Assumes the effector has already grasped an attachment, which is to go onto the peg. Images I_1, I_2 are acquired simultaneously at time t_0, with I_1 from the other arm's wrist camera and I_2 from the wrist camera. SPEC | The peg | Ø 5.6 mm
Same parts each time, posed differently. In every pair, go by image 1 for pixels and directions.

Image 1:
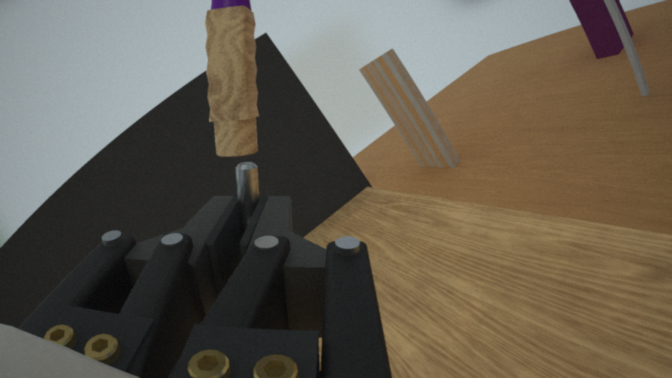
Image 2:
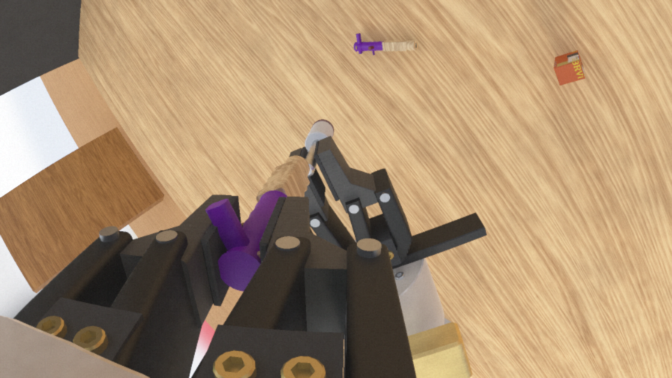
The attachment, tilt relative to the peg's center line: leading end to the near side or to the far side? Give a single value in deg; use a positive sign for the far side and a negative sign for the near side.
-1
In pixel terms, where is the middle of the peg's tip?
[246, 163]
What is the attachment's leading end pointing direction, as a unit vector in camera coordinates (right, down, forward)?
[0.03, 0.96, 0.27]

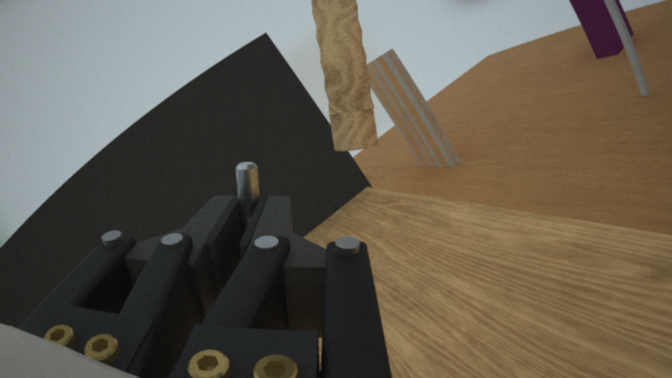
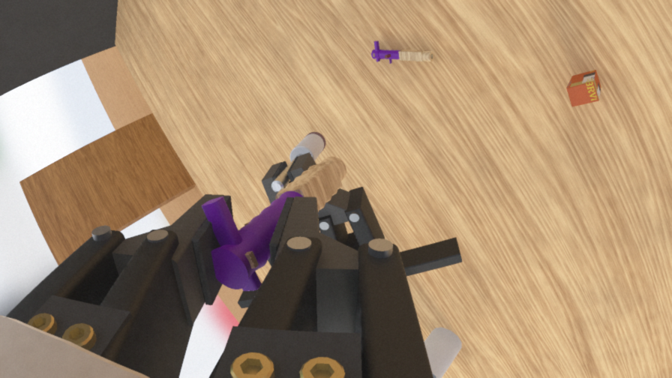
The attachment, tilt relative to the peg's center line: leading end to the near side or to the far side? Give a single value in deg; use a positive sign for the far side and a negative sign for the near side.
-4
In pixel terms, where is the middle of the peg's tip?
[246, 163]
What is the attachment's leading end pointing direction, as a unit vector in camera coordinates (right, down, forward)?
[0.16, 0.96, 0.22]

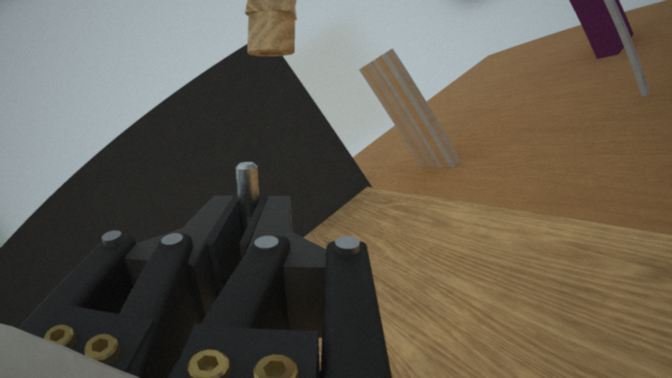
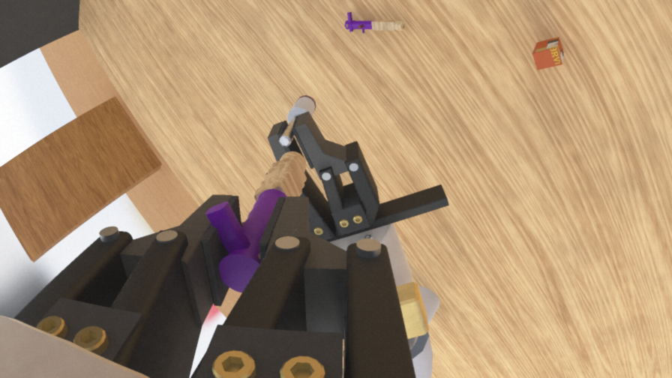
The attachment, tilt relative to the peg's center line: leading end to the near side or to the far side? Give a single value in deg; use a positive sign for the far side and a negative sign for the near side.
-2
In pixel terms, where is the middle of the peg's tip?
[246, 163]
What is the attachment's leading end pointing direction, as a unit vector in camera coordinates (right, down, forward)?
[-0.01, 0.97, 0.24]

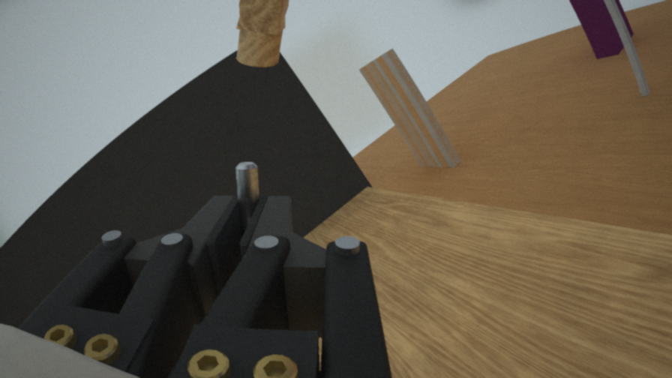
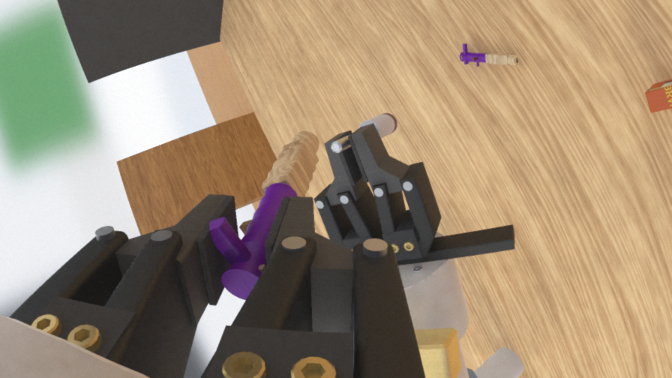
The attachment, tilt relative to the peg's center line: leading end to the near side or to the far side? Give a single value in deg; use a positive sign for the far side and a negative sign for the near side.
22
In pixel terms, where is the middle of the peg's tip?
[246, 163]
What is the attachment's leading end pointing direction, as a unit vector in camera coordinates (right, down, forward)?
[-0.19, 0.79, 0.58]

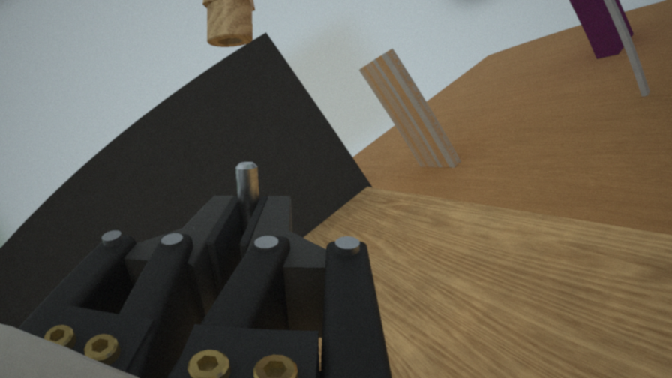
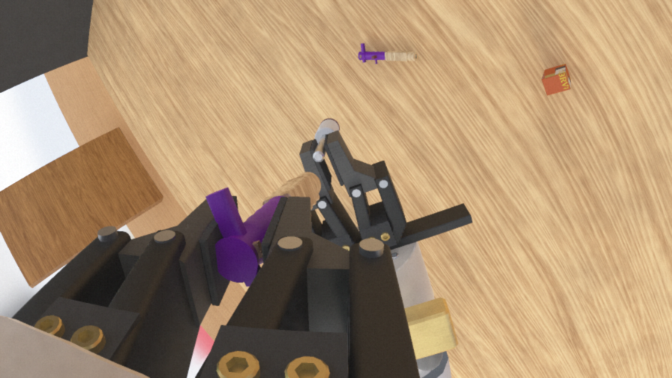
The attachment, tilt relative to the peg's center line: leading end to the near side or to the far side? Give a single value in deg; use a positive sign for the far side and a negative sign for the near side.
-8
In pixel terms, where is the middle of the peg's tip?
[246, 163]
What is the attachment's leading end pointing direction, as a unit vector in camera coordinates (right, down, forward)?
[0.06, 0.99, 0.15]

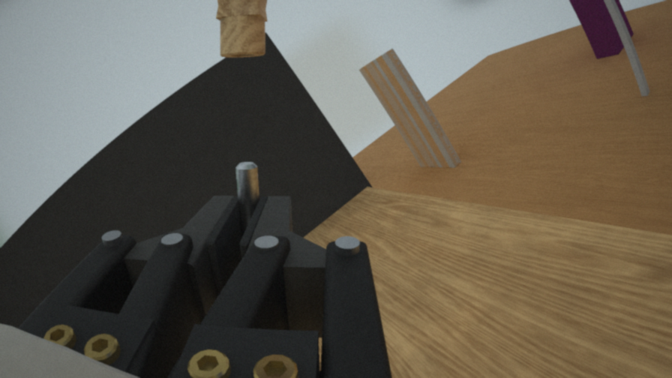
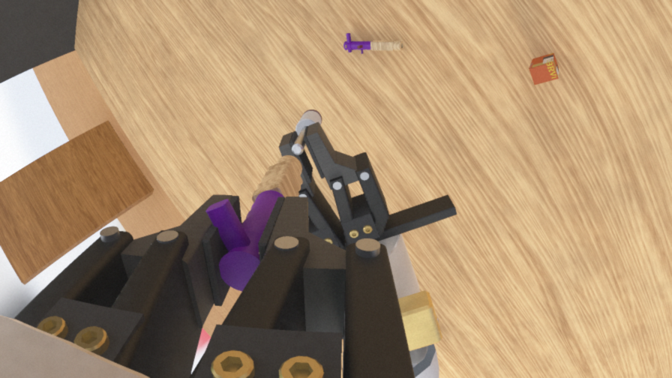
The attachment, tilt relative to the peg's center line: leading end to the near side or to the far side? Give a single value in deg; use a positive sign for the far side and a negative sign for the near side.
0
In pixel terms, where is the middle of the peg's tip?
[246, 163]
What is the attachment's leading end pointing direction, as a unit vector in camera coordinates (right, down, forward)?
[0.00, 0.96, 0.28]
